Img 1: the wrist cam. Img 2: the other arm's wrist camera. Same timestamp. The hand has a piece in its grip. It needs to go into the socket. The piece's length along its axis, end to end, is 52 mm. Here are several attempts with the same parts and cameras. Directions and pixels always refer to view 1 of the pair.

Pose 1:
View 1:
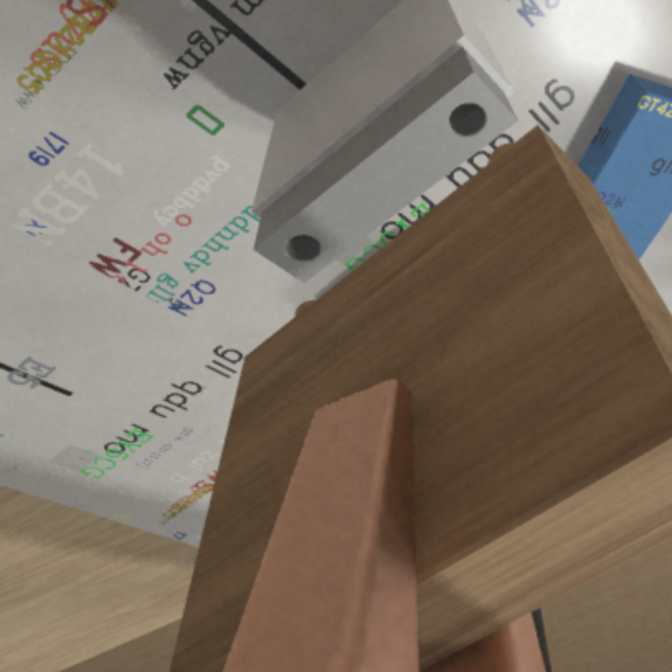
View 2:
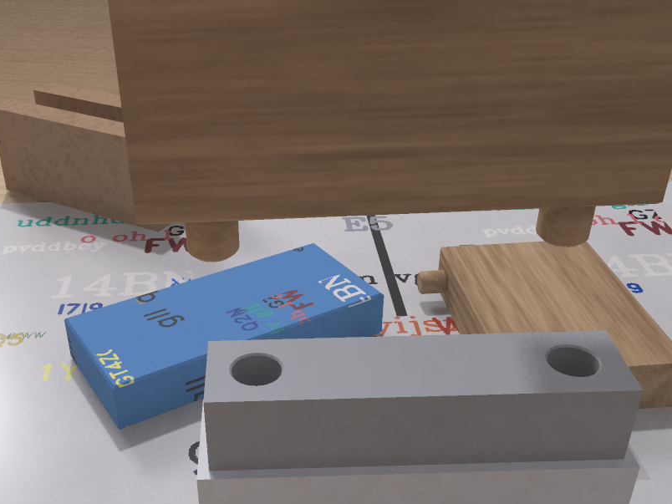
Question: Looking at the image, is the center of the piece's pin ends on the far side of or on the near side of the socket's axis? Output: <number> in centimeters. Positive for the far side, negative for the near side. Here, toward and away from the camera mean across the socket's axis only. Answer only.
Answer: -0.33

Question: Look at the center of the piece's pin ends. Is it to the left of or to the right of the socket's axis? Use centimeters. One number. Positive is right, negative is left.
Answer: +0.37

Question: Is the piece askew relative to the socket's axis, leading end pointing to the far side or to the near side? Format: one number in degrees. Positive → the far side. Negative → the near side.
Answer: +1.7

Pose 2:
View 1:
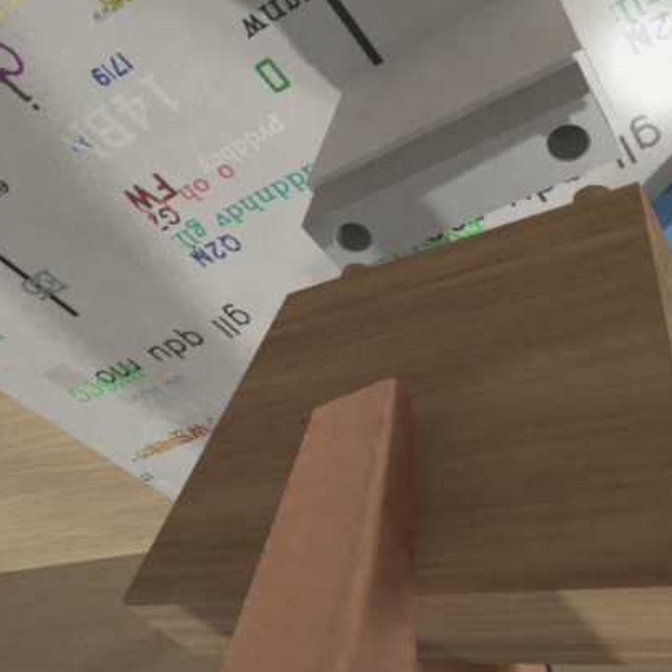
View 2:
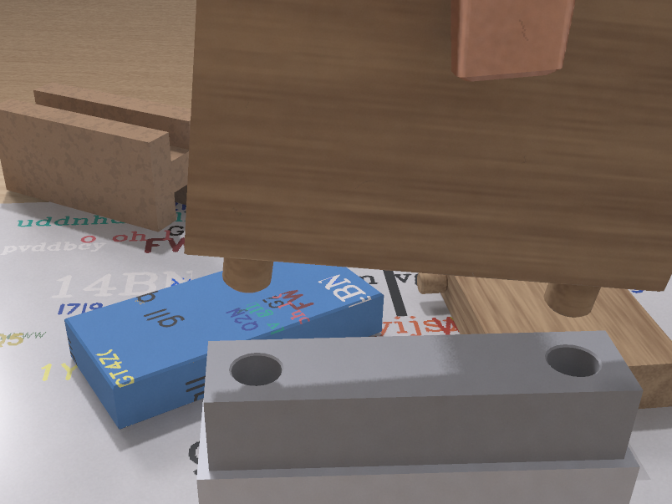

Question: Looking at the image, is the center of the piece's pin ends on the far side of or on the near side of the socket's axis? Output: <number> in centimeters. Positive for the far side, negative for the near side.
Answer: +0.19

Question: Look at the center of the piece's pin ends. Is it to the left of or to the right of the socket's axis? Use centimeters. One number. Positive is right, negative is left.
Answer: +0.25

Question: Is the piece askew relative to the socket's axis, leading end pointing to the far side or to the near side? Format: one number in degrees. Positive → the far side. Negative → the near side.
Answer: 0.0

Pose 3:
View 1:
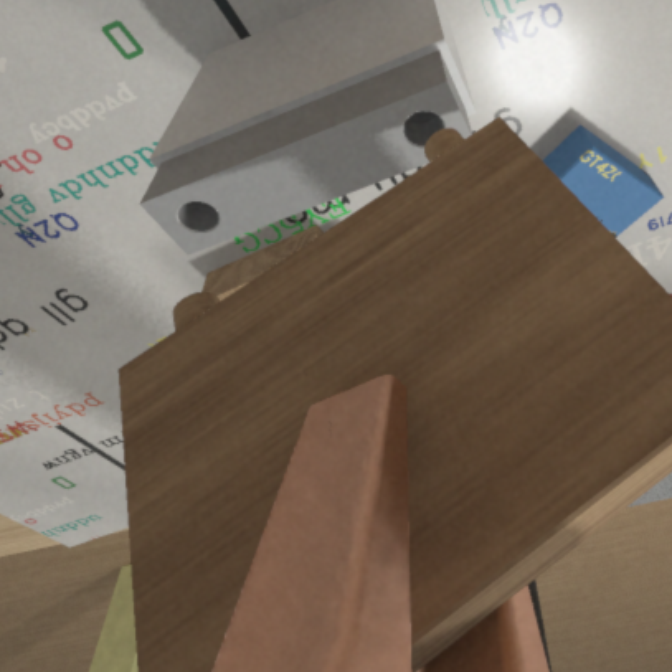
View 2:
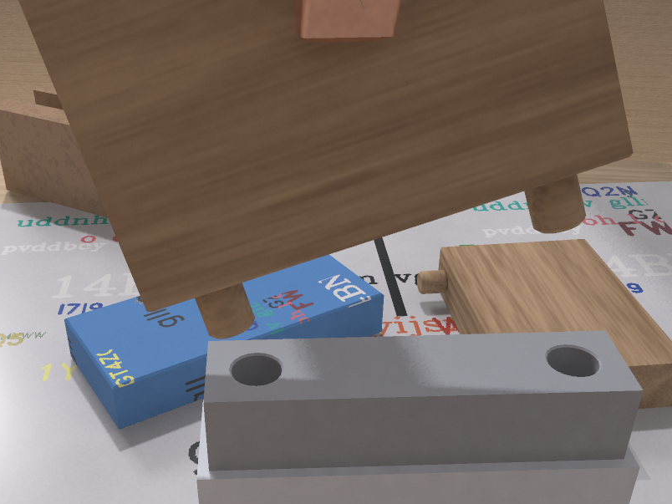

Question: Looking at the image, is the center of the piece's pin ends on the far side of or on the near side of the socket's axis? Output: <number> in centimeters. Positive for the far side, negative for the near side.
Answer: -0.22

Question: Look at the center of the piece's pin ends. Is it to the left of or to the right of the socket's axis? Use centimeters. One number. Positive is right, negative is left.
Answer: +0.33

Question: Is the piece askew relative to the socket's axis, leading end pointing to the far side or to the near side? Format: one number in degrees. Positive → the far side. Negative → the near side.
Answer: -1.2

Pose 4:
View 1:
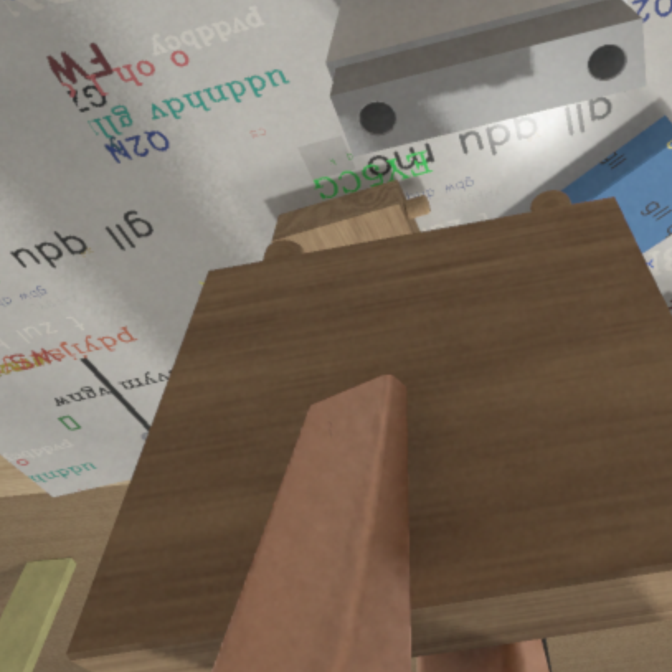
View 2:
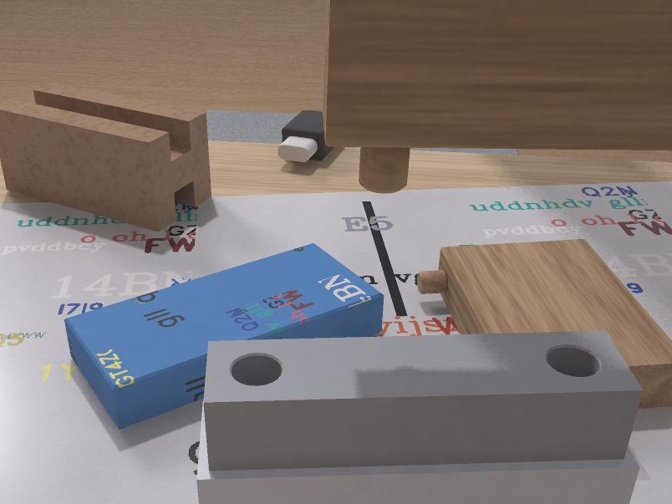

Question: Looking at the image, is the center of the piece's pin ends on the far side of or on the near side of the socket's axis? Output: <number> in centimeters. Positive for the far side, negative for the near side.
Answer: +1.11

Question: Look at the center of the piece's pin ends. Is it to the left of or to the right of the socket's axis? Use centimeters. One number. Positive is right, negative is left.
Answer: -1.72

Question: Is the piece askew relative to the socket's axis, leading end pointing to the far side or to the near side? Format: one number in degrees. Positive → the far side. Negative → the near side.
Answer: -2.7

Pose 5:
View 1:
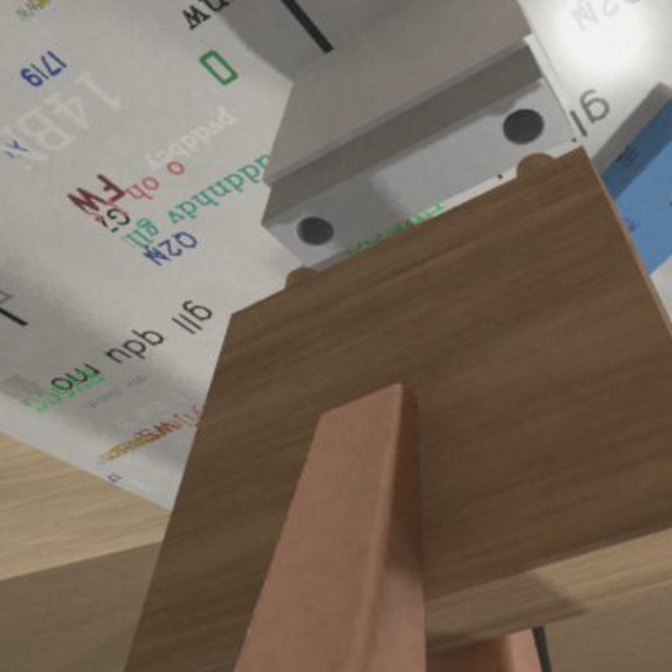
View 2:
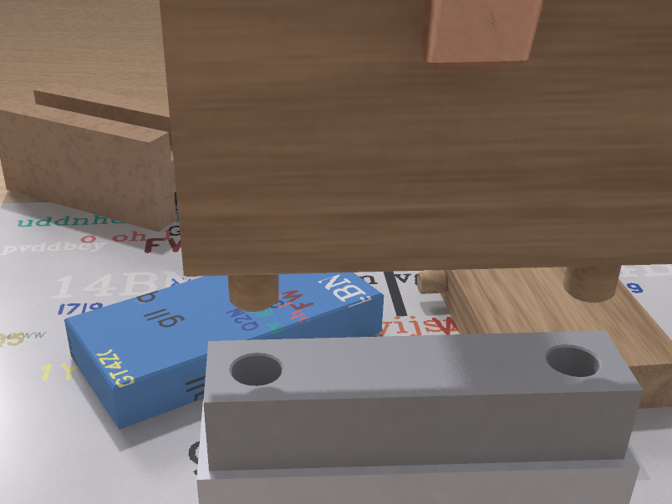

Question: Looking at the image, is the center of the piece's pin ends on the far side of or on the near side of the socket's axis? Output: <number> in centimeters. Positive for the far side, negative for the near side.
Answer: 0.00

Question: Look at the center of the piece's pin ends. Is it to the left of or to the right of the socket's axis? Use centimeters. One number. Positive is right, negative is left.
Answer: 0.00

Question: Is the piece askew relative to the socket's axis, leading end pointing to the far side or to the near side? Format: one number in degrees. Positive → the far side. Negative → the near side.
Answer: 0.0

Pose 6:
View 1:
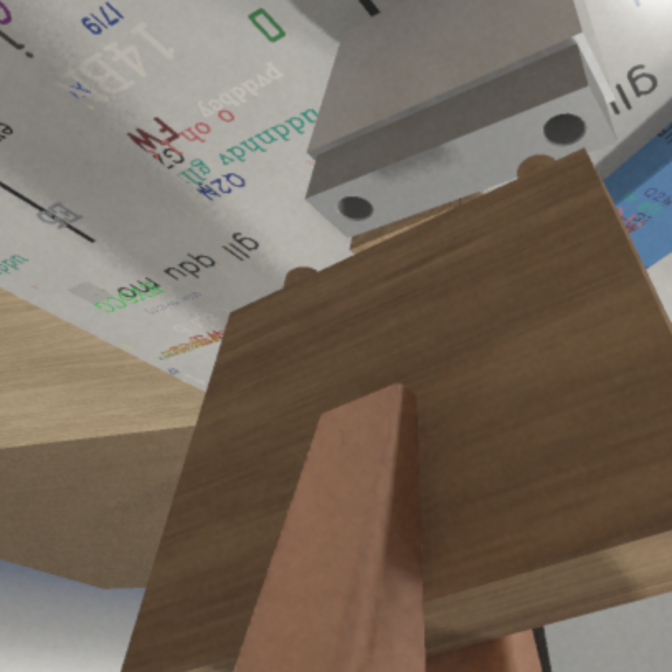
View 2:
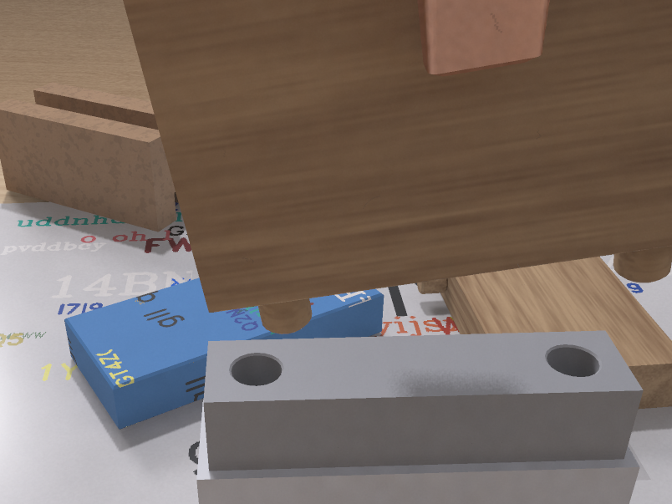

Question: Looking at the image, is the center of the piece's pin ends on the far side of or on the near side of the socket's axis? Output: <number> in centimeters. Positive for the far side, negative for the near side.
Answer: -0.17

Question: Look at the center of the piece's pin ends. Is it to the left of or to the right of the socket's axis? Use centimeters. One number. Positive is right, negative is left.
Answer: -0.60

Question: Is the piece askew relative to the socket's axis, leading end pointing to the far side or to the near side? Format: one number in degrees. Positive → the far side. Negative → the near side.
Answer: +8.4
